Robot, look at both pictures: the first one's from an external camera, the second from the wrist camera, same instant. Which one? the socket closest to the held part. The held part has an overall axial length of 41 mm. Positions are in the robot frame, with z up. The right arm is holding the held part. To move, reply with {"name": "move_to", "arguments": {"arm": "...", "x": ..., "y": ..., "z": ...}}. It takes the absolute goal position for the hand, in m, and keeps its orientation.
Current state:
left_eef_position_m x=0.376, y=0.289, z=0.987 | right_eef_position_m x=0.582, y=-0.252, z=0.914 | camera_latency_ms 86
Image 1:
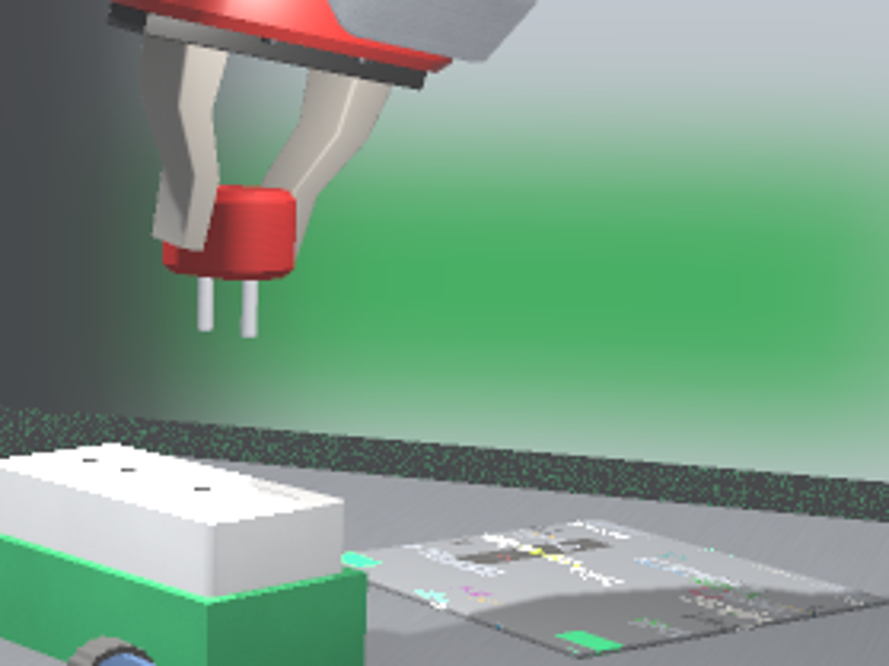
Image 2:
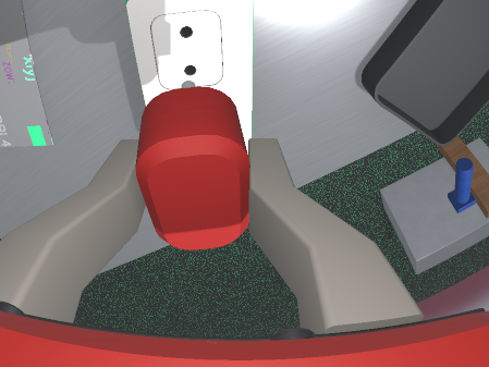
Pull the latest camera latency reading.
86 ms
